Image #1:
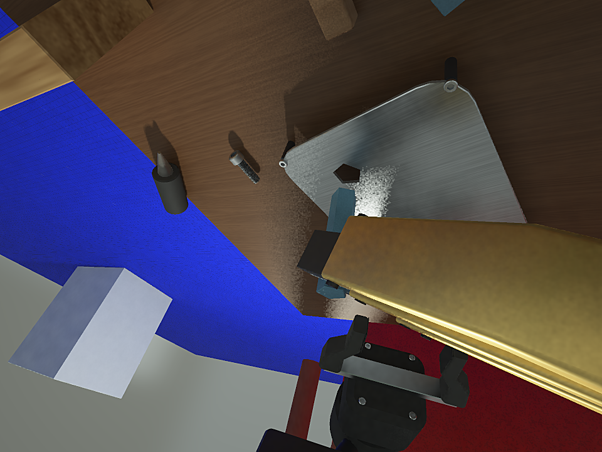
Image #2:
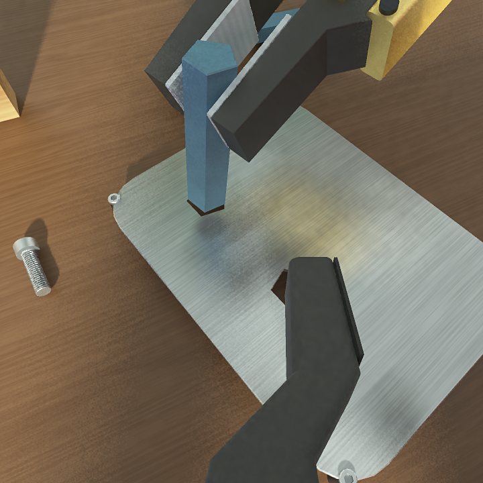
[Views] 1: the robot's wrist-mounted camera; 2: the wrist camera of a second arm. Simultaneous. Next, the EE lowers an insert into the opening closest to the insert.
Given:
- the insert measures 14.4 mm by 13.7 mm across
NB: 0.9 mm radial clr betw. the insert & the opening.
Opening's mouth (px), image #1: (347, 174)
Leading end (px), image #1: (344, 195)
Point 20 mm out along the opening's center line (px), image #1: (341, 200)
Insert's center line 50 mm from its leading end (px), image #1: (334, 272)
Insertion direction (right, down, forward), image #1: [0.26, -0.80, 0.54]
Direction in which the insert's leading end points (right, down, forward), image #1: [0.18, -0.82, 0.55]
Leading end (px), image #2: (207, 197)
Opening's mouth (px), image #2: (207, 199)
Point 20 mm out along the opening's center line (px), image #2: (203, 168)
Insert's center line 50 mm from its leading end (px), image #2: (210, 91)
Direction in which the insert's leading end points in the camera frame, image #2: [-0.09, 0.50, 0.86]
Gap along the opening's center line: 10 mm
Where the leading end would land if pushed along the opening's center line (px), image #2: (208, 212)
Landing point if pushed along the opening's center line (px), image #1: (347, 182)
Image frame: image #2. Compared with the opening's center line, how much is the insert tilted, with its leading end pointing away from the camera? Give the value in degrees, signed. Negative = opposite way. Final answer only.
1.2
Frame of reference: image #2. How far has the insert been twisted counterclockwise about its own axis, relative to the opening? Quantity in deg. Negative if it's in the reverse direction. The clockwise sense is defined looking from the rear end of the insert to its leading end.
8.8
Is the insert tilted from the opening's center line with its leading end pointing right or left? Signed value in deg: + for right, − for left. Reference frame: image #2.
-4.6
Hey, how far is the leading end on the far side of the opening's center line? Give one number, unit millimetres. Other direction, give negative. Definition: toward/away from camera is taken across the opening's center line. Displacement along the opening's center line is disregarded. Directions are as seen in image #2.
-6
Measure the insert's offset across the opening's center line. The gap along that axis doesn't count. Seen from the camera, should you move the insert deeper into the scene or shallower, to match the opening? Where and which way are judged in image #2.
Deeper
